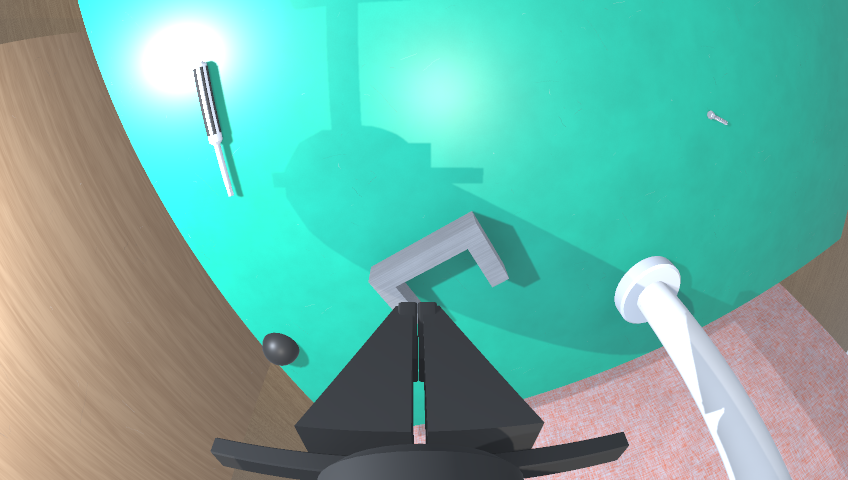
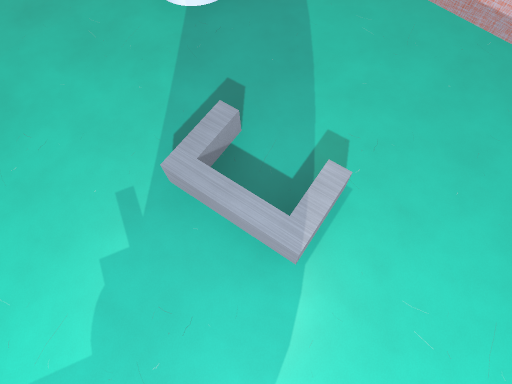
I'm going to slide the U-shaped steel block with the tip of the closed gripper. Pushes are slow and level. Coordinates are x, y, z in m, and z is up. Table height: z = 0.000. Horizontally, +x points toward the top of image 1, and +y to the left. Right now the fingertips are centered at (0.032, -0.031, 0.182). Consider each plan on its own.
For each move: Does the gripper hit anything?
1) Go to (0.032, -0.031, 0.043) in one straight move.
No
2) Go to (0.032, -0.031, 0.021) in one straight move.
No
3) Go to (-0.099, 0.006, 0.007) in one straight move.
Yes
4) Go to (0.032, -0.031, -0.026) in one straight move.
Yes
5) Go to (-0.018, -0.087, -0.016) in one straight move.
Yes
